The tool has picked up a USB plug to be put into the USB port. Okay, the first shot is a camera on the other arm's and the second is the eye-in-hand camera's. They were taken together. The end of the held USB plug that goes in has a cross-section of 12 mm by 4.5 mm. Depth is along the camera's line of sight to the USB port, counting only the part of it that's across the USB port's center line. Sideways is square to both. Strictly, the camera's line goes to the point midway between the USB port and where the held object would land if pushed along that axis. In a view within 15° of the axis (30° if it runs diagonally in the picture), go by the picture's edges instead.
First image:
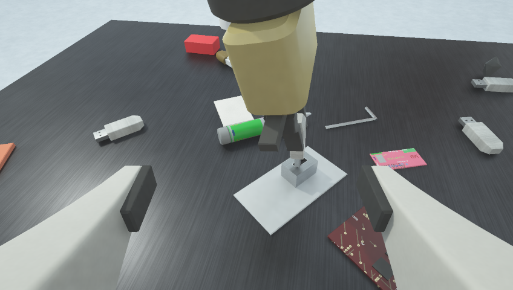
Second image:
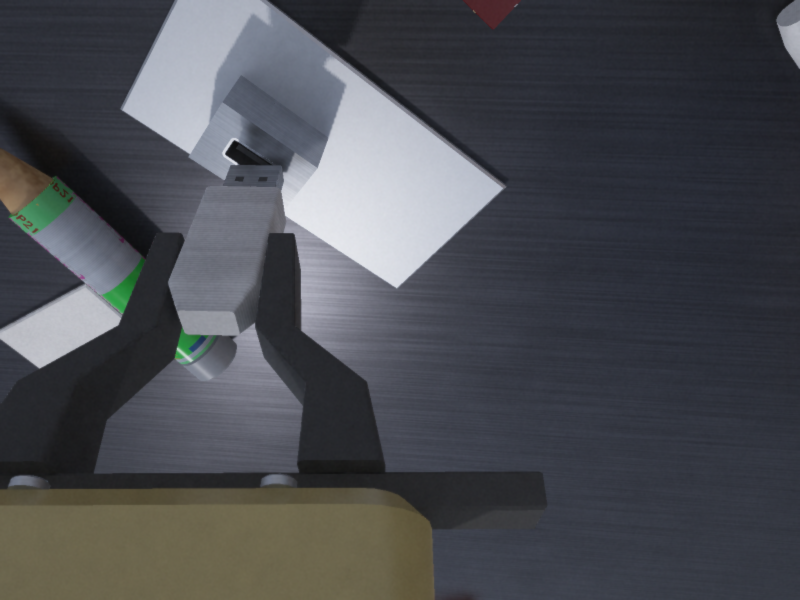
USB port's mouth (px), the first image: [299, 162]
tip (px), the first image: [298, 161]
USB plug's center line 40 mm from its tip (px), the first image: [297, 125]
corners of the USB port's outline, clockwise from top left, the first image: [292, 164], [303, 157], [307, 160], [296, 167]
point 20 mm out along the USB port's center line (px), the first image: [302, 144]
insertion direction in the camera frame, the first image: [0.03, 0.72, 0.69]
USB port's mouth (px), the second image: [252, 162]
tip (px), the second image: [257, 172]
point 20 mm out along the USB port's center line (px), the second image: [228, 210]
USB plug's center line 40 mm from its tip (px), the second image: [218, 294]
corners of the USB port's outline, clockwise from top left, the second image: [234, 138], [281, 170], [270, 185], [223, 154]
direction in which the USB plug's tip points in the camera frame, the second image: [0.03, -0.72, 0.70]
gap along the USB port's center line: 1.9 mm
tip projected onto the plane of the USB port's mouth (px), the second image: [259, 168]
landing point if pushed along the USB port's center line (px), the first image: [297, 163]

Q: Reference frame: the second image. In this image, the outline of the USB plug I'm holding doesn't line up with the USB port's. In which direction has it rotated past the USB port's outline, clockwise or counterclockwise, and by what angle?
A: Counterclockwise, 38°.

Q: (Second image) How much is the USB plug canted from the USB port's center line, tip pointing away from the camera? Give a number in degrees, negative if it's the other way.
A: -2

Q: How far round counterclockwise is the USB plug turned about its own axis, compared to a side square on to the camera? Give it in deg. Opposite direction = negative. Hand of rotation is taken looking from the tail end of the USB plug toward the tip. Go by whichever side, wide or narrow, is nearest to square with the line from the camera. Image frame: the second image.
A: 23
